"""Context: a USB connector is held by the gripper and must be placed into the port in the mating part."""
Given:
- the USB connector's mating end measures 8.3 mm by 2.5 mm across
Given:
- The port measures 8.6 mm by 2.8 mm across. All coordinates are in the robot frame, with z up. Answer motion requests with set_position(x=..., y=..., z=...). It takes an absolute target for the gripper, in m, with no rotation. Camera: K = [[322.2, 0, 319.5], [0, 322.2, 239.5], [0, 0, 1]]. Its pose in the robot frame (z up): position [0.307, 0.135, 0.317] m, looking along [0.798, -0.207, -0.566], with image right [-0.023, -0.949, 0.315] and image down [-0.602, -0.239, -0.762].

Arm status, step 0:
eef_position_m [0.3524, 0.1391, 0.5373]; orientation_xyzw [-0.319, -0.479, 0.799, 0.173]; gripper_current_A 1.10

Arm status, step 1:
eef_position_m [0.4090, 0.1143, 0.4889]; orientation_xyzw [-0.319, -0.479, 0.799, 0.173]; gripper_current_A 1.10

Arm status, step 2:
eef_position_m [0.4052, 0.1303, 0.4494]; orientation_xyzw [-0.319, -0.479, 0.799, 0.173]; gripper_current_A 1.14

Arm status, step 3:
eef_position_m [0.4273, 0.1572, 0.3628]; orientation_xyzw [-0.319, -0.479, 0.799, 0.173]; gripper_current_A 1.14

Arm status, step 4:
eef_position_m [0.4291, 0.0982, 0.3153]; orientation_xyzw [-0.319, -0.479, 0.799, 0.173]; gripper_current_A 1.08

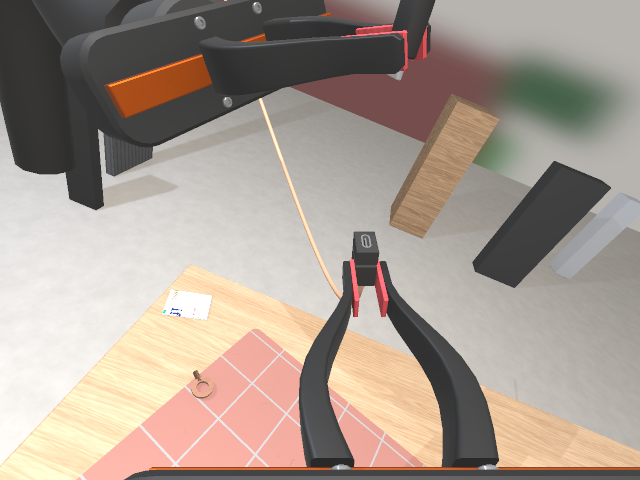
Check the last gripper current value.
1.08 A
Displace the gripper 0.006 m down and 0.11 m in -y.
set_position(x=0.4291, y=-0.0118, z=0.3093)
